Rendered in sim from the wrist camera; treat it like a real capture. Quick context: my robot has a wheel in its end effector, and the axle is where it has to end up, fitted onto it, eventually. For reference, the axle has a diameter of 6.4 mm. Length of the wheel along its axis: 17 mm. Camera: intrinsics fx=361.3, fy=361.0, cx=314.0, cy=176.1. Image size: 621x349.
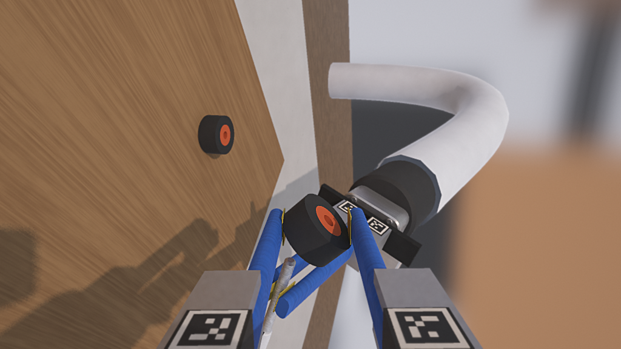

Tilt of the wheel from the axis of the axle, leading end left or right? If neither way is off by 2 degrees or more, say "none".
left
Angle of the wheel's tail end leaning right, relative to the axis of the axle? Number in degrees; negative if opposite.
28
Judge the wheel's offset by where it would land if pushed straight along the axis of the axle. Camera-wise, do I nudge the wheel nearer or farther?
nearer
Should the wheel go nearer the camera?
Yes
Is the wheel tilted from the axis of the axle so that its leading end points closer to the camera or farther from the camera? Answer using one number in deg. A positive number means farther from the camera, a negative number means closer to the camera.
-9
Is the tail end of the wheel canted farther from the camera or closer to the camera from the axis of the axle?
farther
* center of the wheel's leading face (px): (305,239)
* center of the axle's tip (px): (290,259)
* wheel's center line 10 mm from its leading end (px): (319,228)
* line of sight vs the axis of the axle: 46 degrees
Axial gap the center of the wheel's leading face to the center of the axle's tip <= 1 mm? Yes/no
no
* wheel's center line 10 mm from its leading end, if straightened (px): (310,224)
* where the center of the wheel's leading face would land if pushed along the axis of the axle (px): (297,259)
